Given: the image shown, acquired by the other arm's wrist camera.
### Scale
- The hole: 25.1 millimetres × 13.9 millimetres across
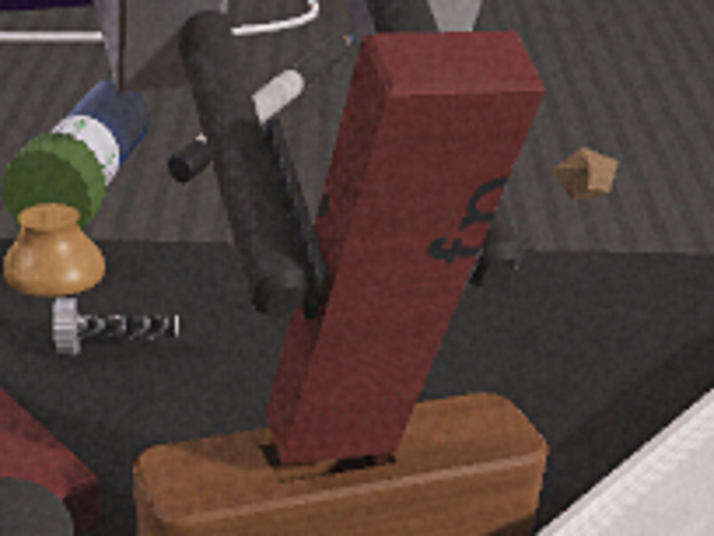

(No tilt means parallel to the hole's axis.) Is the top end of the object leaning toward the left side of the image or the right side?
Right side
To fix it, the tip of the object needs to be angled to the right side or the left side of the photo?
It needs to be angled to the right side.
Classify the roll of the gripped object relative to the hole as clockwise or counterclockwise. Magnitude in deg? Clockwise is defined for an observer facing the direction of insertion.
clockwise, 1.4°
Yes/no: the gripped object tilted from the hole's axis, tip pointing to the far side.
yes
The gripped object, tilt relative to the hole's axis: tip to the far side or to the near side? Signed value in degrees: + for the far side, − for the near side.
17.5
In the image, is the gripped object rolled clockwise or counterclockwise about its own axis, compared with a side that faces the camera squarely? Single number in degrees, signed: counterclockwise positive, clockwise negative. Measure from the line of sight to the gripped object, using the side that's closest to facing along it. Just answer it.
30.0
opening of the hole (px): (328, 454)
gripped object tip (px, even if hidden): (329, 436)
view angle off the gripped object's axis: 40.5°
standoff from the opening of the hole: 5 mm
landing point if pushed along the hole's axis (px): (328, 457)
